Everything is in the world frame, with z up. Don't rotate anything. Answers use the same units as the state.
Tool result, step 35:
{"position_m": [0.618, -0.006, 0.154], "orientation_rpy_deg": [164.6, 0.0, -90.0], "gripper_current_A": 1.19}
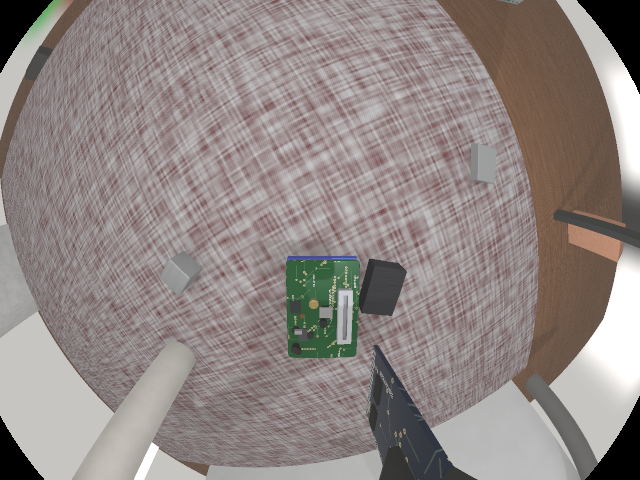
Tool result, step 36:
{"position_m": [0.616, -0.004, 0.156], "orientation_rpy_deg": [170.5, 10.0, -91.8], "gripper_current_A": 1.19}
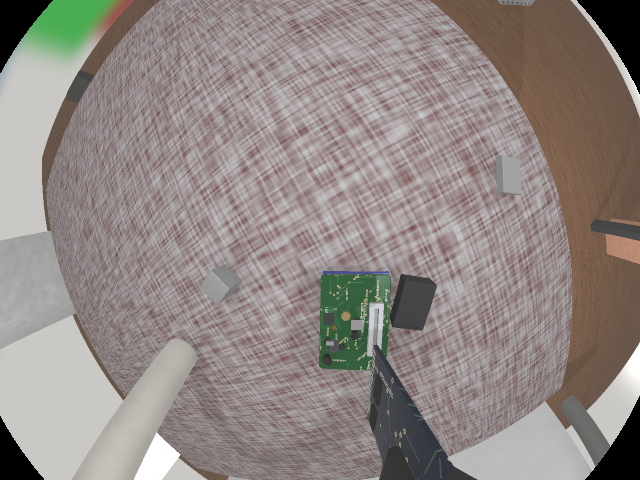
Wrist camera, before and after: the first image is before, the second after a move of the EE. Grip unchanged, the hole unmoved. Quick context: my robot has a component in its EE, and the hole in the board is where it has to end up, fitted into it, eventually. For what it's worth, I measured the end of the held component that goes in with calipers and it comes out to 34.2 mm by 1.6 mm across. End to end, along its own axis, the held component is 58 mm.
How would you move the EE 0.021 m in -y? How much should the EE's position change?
[0.000, -0.021, 0.000]
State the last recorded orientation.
[170.5, 10.0, -91.8]
